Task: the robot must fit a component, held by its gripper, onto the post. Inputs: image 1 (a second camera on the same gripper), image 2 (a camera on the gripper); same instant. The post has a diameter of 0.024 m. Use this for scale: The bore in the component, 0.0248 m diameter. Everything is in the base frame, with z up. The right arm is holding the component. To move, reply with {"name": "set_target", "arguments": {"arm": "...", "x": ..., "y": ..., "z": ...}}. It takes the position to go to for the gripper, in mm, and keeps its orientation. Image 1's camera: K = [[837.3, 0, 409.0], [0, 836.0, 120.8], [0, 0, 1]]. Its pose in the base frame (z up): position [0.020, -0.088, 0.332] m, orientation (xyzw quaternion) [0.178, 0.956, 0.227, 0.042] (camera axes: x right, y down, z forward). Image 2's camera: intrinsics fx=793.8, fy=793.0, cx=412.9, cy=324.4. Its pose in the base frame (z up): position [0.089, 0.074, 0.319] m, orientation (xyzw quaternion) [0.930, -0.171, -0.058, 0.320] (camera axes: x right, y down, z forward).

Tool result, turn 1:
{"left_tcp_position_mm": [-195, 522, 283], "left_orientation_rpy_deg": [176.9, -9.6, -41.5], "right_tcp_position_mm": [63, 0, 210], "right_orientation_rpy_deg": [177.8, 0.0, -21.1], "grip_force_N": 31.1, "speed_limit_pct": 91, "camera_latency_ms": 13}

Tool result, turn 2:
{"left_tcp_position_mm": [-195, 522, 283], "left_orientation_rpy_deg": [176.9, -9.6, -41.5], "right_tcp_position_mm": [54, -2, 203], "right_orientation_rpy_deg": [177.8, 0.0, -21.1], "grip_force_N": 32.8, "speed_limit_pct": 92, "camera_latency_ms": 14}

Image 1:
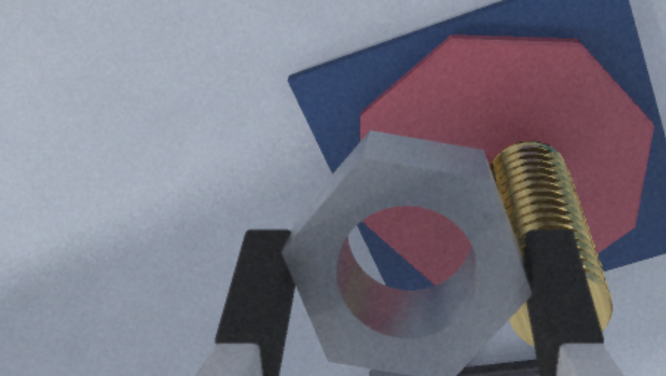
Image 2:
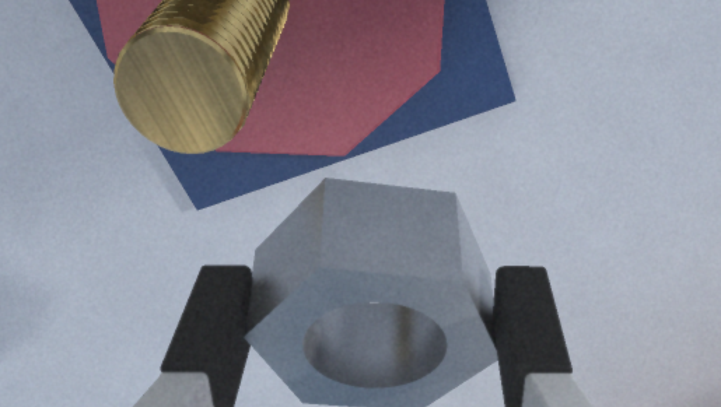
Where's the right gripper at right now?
[54, -2, 203]

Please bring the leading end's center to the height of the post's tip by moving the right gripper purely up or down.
{"name": "set_target", "arguments": {"arm": "right", "x": 54, "y": -2, "z": 194}}
